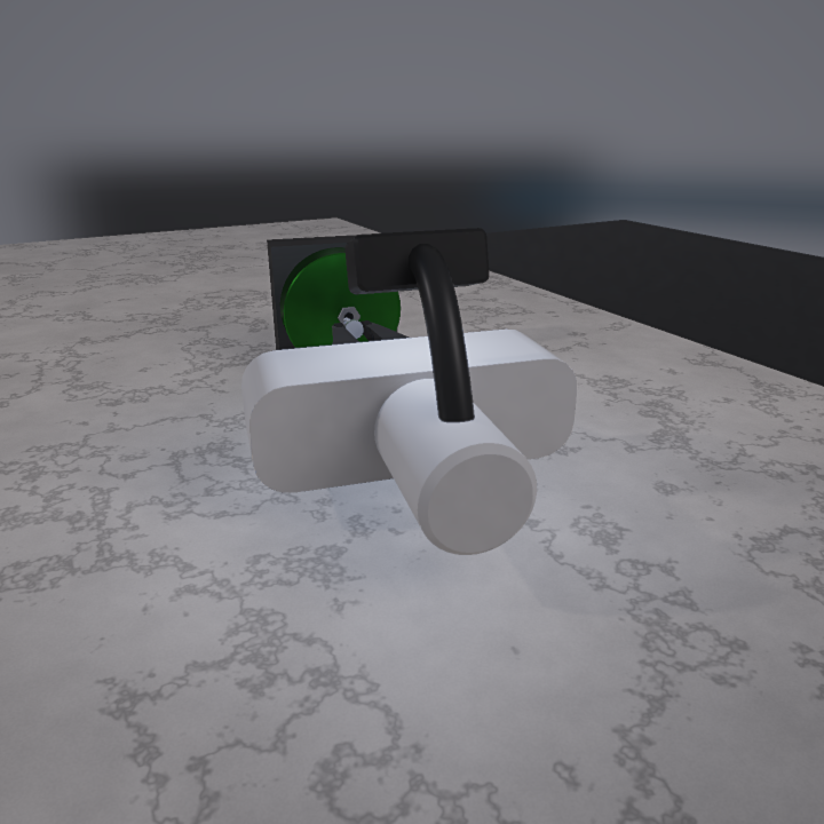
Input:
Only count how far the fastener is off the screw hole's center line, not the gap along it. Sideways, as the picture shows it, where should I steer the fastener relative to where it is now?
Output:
Further right
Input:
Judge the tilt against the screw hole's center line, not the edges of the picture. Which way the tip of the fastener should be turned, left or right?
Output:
It should be turned to the left.
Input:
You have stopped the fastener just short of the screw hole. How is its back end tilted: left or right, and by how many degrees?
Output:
Left, 2.2°
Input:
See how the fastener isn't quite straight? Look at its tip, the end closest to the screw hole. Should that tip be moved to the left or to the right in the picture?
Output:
Left
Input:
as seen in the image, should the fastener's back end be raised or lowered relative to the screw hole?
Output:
it should be lowered.
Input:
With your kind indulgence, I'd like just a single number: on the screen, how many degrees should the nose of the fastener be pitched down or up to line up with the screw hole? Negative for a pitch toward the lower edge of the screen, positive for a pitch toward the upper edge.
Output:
+6.0°
